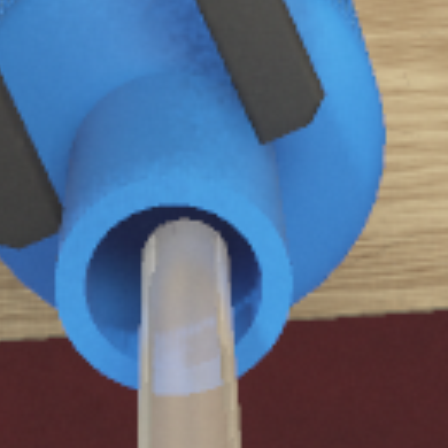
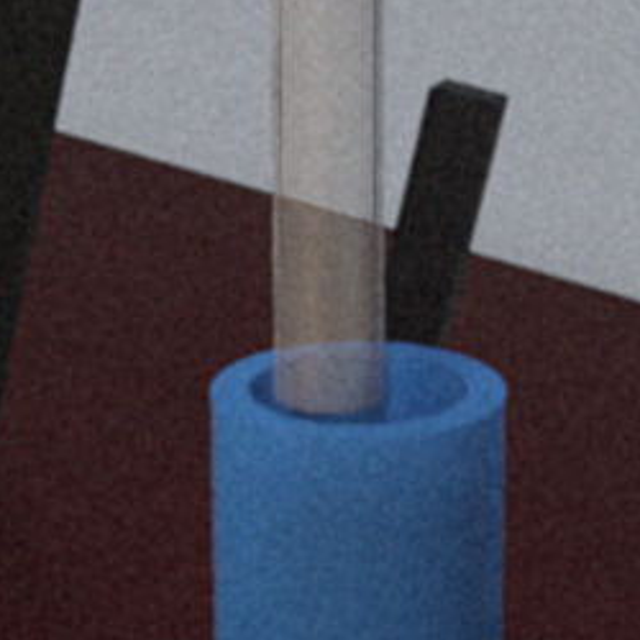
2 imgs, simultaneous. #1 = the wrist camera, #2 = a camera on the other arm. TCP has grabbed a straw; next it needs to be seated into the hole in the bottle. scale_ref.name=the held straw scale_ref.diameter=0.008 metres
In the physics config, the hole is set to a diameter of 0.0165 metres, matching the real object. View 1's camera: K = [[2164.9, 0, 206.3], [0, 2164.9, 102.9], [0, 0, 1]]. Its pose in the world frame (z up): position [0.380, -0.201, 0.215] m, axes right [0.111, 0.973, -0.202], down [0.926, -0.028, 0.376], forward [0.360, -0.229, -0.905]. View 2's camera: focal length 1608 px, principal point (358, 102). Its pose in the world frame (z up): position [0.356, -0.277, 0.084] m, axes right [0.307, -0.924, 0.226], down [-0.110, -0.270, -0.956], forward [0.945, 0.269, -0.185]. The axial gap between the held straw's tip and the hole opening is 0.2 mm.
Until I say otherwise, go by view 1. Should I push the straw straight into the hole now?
Yes. It's lined up and straight, so push it straight in.
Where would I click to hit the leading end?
(185, 259)
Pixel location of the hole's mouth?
(173, 287)
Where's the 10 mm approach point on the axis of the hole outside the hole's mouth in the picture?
(174, 332)
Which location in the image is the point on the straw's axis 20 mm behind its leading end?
(187, 352)
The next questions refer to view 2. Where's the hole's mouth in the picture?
(358, 386)
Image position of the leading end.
(329, 394)
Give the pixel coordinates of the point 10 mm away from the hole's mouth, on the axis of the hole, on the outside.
(358, 257)
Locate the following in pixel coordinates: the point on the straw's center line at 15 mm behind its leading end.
(328, 195)
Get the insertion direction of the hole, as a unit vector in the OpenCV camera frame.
[0.00, 0.99, 0.16]
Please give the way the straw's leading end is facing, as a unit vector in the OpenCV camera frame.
[0.00, 0.99, 0.16]
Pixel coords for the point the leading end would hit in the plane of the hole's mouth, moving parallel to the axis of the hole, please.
(329, 396)
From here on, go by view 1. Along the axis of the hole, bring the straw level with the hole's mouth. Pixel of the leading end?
(185, 258)
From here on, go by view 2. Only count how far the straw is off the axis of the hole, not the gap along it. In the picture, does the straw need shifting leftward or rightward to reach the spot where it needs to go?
It needs shifting rightward.
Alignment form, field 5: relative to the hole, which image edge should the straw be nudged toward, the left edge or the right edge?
Right edge
